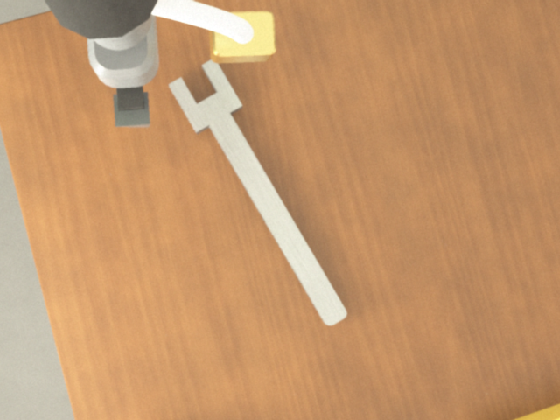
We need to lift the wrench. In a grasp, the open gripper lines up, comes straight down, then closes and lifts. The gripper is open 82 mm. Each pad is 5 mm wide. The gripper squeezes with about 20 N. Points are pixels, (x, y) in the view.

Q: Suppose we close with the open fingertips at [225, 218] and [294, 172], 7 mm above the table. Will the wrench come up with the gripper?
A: Yes.
